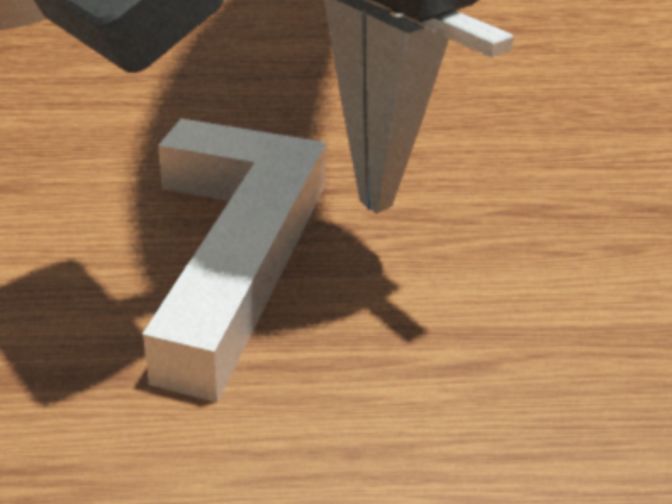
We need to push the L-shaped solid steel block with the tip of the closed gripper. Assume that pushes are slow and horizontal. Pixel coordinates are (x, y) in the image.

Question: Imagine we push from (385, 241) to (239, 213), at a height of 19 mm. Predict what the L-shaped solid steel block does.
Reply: It slides along with almost no turn.

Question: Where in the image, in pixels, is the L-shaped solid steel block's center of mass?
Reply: (240, 222)

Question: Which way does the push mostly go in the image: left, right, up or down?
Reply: left
